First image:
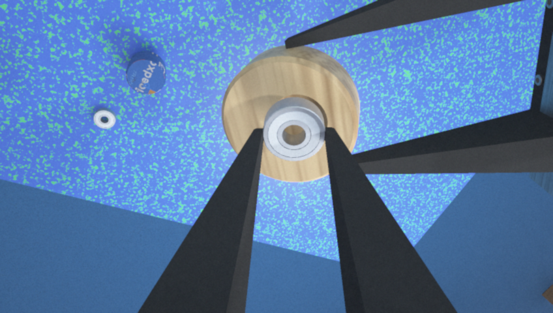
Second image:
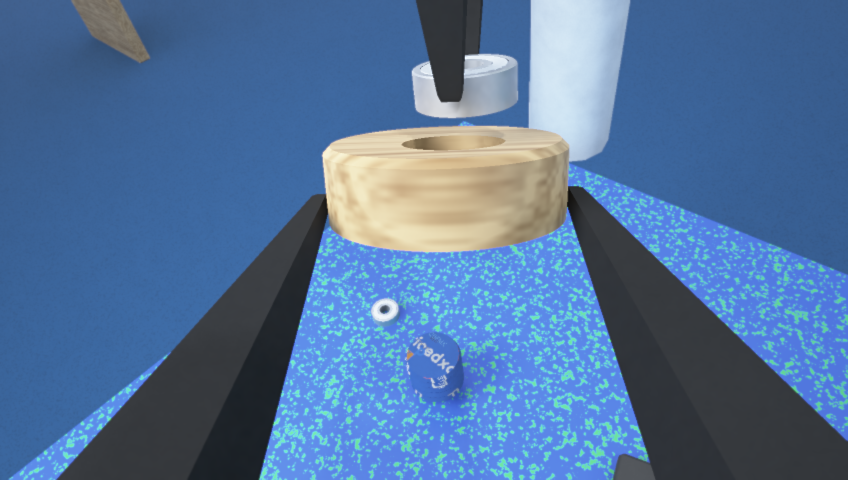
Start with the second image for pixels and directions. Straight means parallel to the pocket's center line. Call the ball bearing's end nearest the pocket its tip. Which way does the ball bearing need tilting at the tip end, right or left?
Left
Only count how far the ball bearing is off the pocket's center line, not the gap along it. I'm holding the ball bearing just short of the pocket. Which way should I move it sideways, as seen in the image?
Left.
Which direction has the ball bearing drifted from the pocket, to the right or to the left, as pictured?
It has drifted to the right.
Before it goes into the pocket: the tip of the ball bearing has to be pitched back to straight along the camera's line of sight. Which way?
Toward the lens
